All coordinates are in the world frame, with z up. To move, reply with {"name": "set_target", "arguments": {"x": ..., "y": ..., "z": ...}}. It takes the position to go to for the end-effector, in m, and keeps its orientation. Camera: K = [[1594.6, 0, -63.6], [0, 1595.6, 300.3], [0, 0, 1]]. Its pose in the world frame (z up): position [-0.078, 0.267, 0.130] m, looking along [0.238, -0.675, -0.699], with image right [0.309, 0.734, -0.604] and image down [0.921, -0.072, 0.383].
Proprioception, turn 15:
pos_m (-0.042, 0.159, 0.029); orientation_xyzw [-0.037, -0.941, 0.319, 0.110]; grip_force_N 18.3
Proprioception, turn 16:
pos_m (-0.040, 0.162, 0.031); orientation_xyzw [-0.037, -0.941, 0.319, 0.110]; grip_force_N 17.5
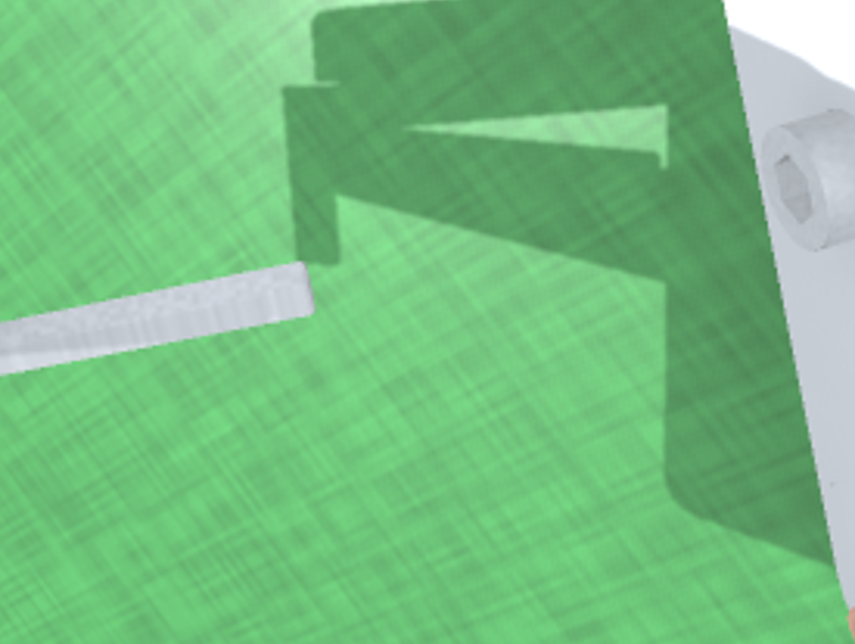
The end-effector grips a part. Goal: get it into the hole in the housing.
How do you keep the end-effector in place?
{"name": "set_target", "arguments": {"x": -0.040, "y": 0.162, "z": 0.031}}

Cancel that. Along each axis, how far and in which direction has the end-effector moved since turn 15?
(0.002, 0.003, 0.002)

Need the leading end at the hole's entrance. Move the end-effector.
{"name": "set_target", "arguments": {"x": -0.039, "y": 0.196, "z": 0.016}}
